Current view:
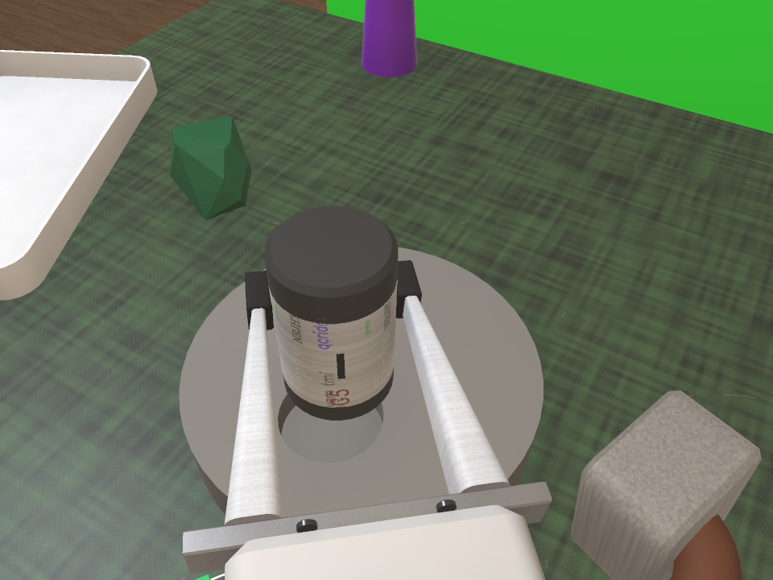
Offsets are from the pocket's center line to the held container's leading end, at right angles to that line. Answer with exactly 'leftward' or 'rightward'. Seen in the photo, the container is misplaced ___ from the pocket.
rightward
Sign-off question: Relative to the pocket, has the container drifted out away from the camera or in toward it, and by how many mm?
Out away from the camera, 1.1 mm
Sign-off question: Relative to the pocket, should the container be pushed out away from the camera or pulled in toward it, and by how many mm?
In toward the camera, 1.1 mm
